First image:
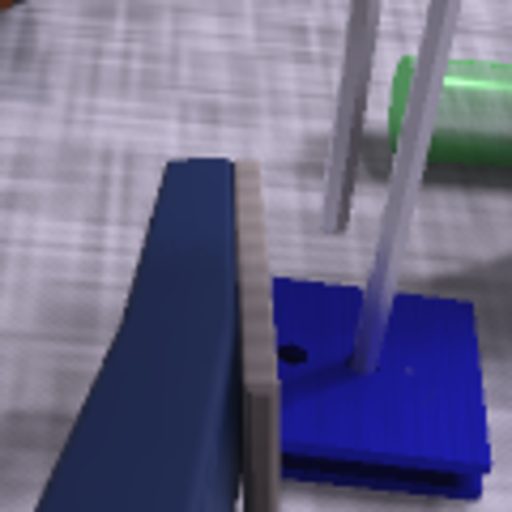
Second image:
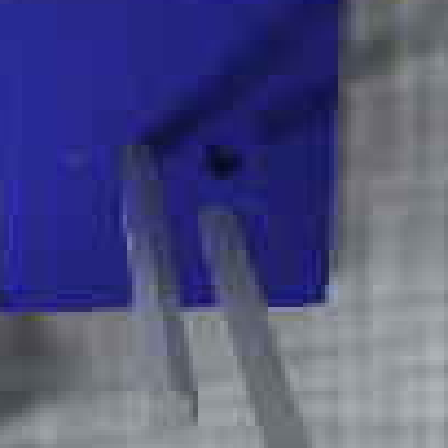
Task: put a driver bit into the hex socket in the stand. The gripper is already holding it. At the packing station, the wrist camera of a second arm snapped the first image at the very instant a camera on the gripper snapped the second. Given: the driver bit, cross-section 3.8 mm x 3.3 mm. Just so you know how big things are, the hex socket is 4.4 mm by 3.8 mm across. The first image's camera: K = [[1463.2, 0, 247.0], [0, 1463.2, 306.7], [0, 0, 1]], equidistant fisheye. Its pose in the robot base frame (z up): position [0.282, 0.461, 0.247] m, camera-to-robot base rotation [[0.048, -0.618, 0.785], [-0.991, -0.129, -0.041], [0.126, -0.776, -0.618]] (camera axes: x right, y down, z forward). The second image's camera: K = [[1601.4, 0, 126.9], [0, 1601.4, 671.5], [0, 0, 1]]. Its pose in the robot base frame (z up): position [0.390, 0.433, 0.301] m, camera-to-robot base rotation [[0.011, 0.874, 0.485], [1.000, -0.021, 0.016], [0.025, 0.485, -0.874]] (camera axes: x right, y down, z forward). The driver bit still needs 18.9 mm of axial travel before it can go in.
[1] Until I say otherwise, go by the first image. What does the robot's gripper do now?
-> Tilt the driver bit's back end 2 degrees to the right and 6 degrees nearer to the camera, pivoting on its tip. Twist it 7 degrees clockwise, as seen from its back end. Move the driver bit 2.0 mm to the left and 2.2 mm nearer to the camera. Then push it straight in.
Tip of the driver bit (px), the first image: (332, 227)
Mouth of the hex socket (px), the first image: (291, 354)
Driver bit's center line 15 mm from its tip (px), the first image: (349, 116)
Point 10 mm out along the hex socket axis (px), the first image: (303, 293)
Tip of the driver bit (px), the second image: (215, 220)
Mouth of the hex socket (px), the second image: (223, 158)
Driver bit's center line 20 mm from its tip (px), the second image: (239, 299)
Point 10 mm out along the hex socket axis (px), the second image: (231, 179)
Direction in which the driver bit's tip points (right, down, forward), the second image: [-0.06, -0.57, 0.82]
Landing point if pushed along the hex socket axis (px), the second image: (202, 177)
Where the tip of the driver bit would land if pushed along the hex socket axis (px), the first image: (308, 346)
